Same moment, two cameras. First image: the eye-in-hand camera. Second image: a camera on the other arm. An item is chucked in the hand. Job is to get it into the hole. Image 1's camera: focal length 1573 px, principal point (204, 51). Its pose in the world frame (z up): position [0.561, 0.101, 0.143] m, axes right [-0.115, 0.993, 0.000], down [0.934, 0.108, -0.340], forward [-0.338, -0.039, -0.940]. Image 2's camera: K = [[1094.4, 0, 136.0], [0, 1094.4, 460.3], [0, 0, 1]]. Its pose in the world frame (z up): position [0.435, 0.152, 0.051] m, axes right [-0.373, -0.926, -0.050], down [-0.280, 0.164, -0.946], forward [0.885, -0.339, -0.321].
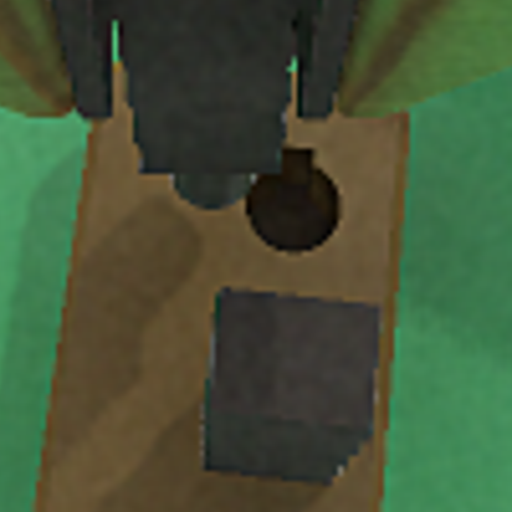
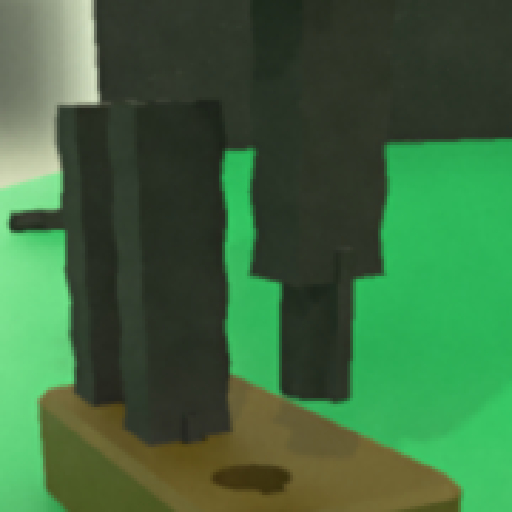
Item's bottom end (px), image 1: (212, 167)
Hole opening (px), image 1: (293, 205)
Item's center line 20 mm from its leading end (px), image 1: (209, 83)
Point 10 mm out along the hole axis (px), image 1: (300, 174)
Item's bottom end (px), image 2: (313, 392)
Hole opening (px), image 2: (251, 477)
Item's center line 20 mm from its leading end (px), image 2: (318, 188)
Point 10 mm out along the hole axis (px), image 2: (250, 381)
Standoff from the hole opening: 8 mm
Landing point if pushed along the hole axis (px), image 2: (313, 466)
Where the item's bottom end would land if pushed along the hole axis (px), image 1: (212, 193)
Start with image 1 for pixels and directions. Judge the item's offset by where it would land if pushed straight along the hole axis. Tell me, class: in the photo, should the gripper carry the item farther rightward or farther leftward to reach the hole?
It should carry it farther rightward.
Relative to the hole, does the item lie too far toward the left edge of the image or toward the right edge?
It lies too far toward the left edge.
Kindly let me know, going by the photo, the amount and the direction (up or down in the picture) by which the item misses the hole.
Up, 1 mm
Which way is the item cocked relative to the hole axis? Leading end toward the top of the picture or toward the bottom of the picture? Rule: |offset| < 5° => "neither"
neither
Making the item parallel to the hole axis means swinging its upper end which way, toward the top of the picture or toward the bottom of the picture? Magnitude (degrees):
Down, 1°
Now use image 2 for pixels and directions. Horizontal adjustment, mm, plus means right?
-6 mm
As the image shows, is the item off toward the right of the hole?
Yes
